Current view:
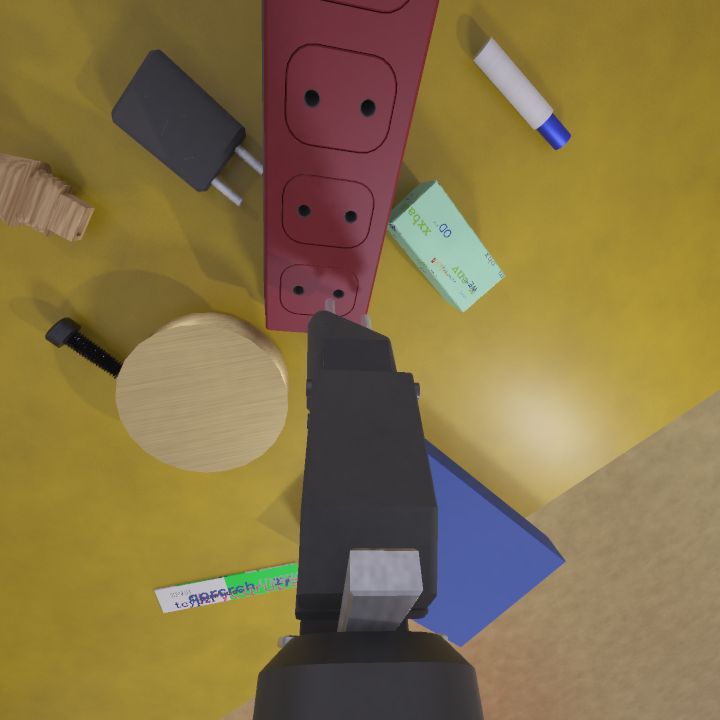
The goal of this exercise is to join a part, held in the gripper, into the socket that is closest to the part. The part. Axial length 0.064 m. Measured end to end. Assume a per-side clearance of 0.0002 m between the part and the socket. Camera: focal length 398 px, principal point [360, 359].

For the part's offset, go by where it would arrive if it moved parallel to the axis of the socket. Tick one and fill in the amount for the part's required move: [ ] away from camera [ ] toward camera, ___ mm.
Toward camera, 1.9 mm
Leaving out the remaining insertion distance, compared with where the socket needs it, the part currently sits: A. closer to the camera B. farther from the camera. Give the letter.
B
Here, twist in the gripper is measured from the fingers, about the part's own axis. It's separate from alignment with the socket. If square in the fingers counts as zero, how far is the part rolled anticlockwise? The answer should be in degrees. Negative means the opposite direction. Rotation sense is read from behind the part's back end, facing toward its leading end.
-28
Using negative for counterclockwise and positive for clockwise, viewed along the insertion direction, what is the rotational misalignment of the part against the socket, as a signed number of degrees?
+22°
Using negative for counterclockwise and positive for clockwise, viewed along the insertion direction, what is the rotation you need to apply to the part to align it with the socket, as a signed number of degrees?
-22°
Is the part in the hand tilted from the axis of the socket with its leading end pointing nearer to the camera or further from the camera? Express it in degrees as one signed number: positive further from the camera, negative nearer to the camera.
3
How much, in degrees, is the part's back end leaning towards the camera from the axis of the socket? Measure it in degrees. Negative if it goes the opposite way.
3
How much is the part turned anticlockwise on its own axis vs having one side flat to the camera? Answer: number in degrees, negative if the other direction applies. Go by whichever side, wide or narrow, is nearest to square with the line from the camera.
-35
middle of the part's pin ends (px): [347, 309]
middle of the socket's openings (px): [318, 292]
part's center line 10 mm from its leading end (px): [349, 322]
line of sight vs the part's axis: 36°
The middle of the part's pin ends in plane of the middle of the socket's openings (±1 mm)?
no
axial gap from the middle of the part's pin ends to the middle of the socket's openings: 11.3 mm
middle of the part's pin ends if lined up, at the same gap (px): [318, 307]
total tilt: 3°
